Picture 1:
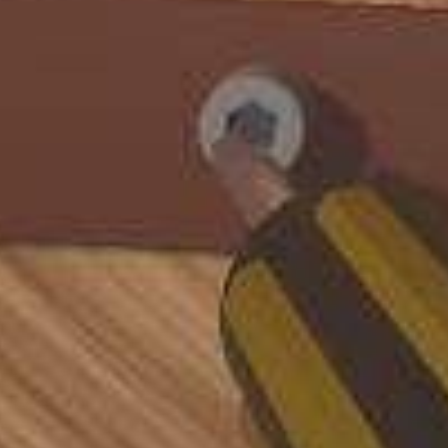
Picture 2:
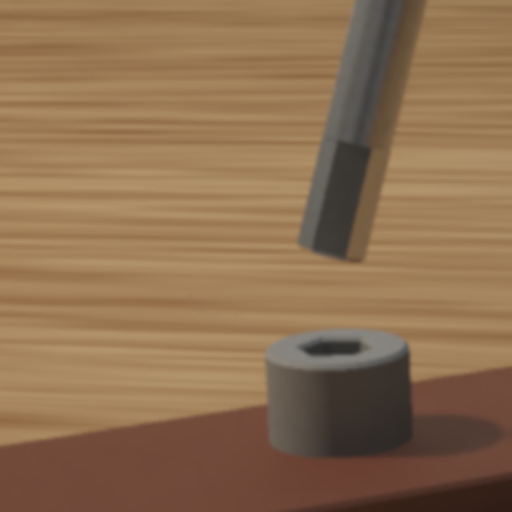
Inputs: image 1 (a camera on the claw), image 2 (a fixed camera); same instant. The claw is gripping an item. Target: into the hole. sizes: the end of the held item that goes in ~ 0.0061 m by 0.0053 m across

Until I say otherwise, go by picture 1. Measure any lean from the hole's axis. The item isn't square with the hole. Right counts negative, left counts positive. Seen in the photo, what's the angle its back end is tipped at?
-18°
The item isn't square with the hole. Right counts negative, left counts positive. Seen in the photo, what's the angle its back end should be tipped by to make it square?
18°
